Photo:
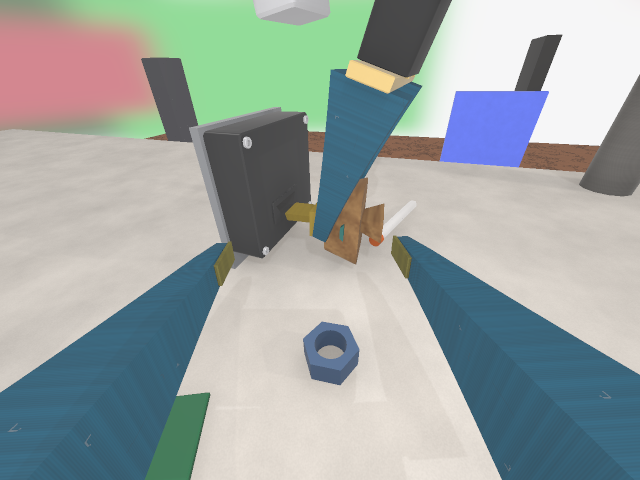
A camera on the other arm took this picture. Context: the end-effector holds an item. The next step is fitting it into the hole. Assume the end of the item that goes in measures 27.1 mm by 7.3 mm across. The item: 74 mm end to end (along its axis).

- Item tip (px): x=290, y=211
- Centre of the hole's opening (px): x=286, y=203
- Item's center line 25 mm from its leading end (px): x=320, y=215
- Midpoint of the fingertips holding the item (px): x=332, y=220
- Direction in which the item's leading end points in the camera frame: [-0.97, -0.13, 0.19]
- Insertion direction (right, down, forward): [-0.93, -0.18, 0.32]
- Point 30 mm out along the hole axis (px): x=321, y=209
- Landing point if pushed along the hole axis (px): x=287, y=211
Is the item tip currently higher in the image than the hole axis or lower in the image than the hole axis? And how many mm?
6.1 mm lower
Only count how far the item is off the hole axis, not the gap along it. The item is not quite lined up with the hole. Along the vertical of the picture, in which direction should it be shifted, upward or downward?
Upward
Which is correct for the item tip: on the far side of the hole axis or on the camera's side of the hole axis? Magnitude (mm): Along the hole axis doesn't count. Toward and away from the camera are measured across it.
2.5 mm to the far side
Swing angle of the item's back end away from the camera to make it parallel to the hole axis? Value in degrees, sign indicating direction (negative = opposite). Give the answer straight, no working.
-8
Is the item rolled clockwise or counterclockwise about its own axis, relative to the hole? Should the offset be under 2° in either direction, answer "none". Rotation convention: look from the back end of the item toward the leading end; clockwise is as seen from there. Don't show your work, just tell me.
Clockwise
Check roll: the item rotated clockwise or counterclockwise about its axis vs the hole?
Clockwise
